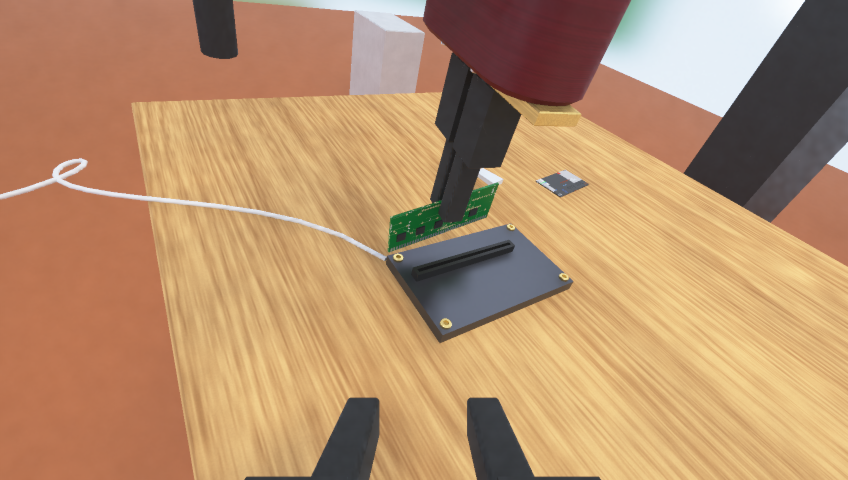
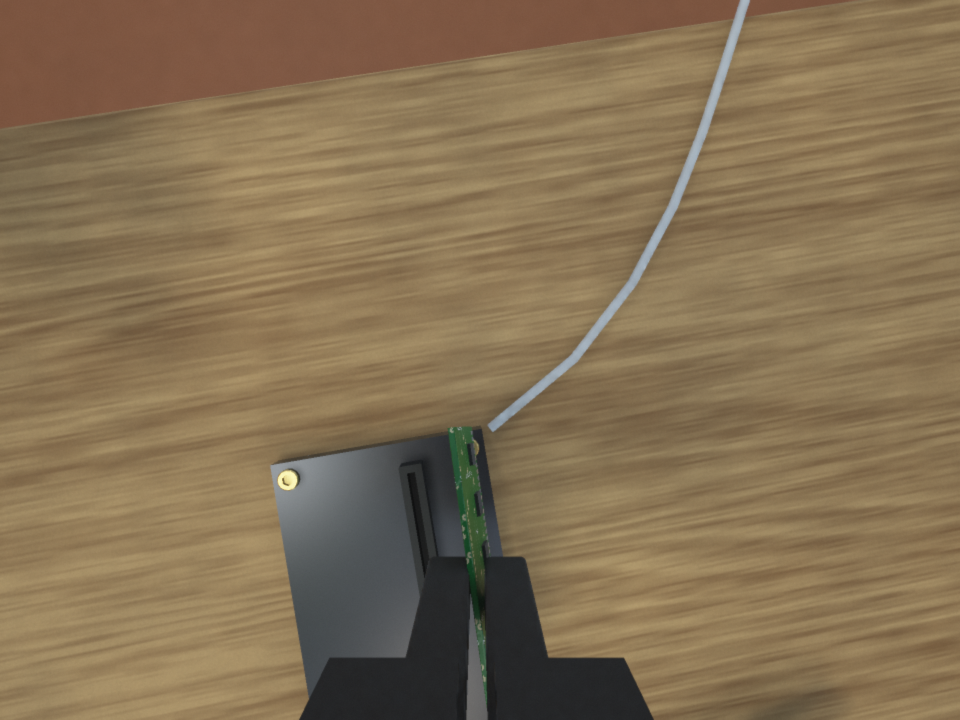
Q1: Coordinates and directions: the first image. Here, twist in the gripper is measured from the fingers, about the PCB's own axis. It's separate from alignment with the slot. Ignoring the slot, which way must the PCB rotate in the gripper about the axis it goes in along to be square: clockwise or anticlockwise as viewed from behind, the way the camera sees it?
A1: clockwise
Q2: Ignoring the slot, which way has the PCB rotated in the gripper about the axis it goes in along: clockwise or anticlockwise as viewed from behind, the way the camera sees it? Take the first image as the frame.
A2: anticlockwise
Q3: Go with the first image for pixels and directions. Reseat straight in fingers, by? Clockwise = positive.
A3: +9°
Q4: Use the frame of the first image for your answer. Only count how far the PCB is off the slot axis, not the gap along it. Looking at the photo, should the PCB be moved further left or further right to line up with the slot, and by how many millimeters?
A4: Further right, 23.1 mm
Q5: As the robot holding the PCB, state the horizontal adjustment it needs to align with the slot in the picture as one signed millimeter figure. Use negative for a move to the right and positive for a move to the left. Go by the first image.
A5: -23.1 mm
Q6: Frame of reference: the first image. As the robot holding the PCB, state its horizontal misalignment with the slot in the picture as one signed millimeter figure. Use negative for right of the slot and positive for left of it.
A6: +23.1 mm
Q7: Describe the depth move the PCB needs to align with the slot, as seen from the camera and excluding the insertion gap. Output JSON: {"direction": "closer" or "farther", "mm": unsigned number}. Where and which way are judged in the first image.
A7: {"direction": "closer", "mm": 5.1}
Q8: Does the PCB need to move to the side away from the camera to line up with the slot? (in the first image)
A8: No
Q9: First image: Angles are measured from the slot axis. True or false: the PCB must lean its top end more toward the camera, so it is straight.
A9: False
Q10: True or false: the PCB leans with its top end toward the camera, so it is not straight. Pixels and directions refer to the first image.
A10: True
